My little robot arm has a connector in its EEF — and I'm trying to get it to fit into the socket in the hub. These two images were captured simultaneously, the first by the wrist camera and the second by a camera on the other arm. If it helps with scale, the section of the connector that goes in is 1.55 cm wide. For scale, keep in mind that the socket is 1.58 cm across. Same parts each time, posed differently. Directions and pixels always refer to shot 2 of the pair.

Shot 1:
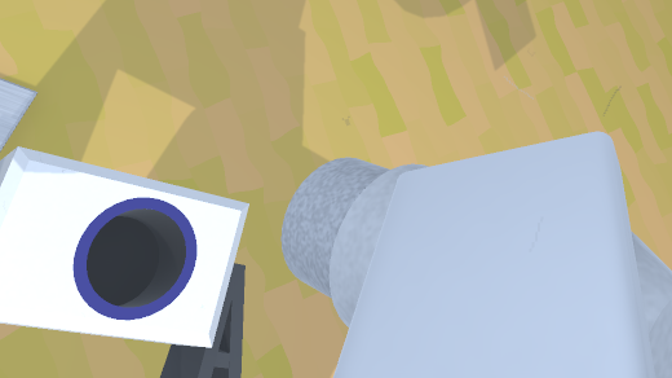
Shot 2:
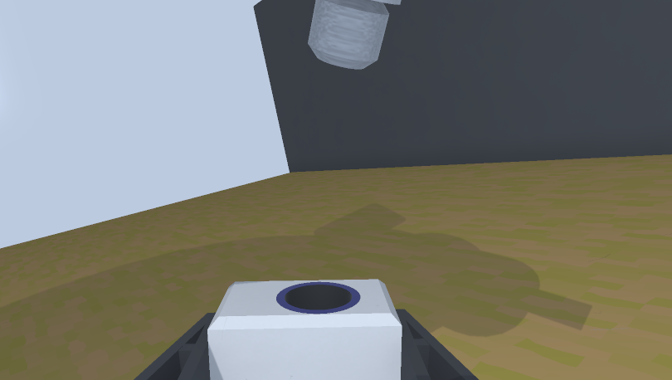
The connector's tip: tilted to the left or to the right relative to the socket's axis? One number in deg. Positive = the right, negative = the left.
-12.3

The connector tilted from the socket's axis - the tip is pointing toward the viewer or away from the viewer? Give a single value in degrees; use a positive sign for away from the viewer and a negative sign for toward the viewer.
17.4

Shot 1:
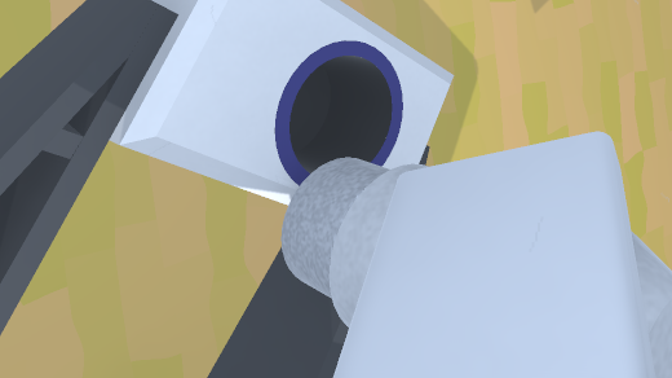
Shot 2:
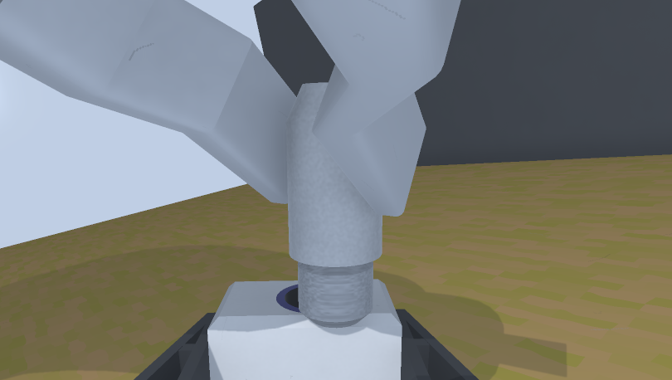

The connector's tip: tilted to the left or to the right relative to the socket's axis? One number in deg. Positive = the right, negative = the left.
0.2

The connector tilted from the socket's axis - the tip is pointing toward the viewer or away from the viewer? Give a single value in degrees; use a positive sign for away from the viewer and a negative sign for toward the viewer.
0.4

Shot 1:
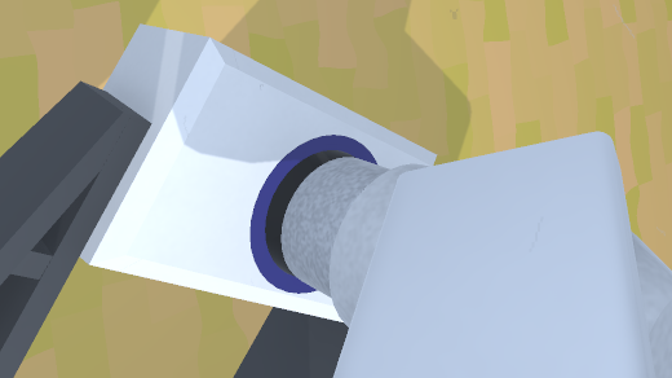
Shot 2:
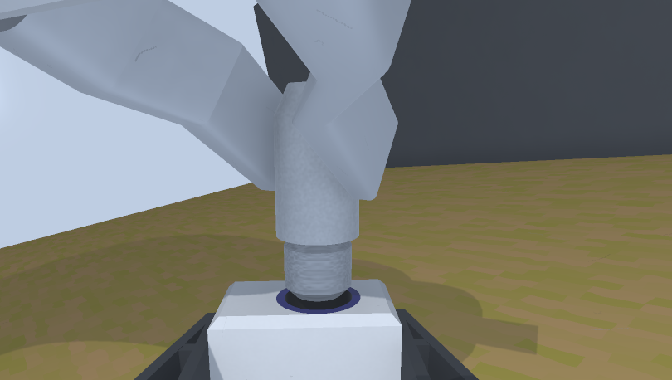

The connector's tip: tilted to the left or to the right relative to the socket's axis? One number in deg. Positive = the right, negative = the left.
0.0

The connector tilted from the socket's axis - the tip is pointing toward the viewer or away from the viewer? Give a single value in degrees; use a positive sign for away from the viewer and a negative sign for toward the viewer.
0.0

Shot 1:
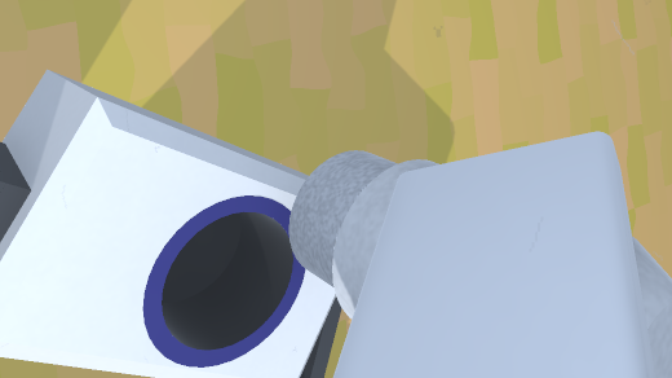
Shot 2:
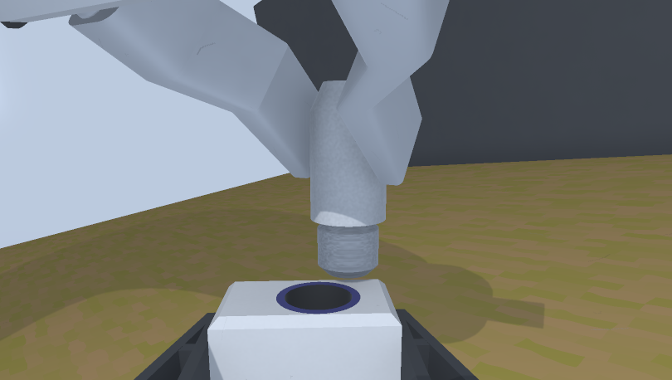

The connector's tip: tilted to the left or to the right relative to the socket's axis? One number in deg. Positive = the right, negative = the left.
0.0

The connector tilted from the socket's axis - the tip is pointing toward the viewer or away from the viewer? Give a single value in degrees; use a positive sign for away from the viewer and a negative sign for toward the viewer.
0.0

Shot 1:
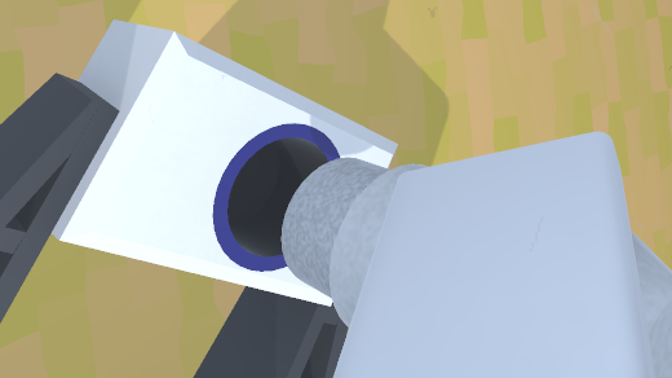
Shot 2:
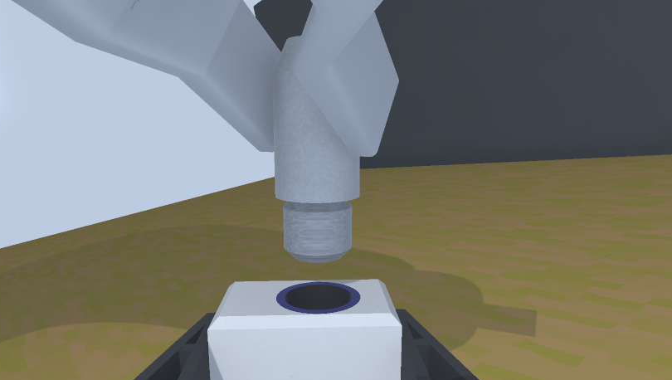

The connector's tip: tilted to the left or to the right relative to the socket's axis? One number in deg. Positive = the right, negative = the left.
0.0

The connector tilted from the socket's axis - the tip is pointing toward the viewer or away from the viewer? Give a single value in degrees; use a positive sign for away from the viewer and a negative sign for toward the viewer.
0.0
